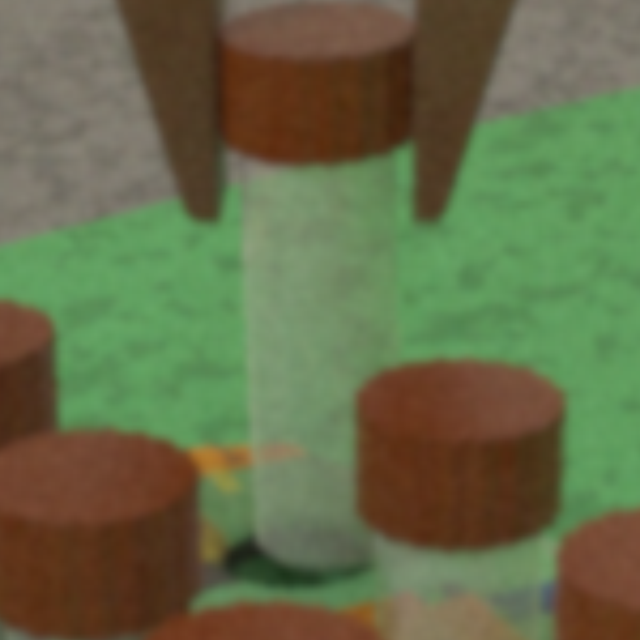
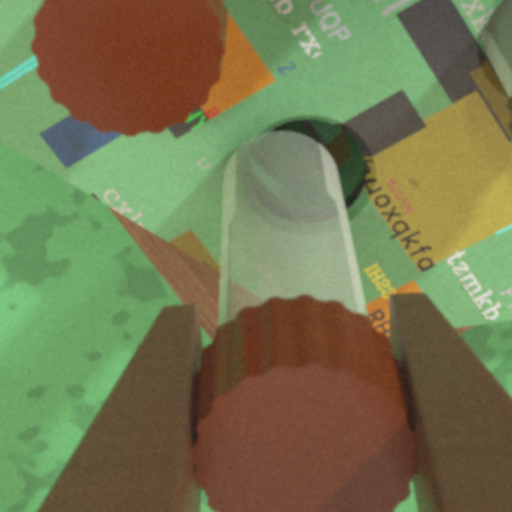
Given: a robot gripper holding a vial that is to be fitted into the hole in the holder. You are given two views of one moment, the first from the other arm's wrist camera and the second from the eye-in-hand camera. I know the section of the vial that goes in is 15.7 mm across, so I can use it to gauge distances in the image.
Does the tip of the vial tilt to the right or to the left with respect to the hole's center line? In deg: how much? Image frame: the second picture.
1.3° left
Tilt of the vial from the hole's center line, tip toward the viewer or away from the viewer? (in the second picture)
away
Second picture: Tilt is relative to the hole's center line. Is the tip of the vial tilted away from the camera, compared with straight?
Yes
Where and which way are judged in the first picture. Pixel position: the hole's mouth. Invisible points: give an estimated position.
(296, 550)
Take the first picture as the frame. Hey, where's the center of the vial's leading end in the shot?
(329, 538)
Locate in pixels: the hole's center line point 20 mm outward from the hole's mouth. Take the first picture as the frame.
(293, 379)
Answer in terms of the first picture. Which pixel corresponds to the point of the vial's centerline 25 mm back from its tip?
(322, 326)
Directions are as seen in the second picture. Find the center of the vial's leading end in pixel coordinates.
(280, 181)
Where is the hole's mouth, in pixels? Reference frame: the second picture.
(307, 176)
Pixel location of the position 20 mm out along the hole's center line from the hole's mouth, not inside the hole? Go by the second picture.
(314, 252)
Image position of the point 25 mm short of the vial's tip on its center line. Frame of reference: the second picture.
(288, 273)
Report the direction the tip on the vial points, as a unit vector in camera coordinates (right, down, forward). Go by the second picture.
[0.05, -0.34, 0.94]
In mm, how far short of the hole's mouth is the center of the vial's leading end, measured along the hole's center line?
2 mm
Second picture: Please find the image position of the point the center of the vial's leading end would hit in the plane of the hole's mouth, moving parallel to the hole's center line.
(280, 175)
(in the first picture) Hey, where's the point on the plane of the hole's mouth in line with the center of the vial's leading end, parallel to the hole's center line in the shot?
(329, 551)
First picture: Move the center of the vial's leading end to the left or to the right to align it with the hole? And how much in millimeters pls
4 mm left
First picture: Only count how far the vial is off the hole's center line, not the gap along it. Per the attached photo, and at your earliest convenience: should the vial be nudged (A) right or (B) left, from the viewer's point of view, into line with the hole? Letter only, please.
B
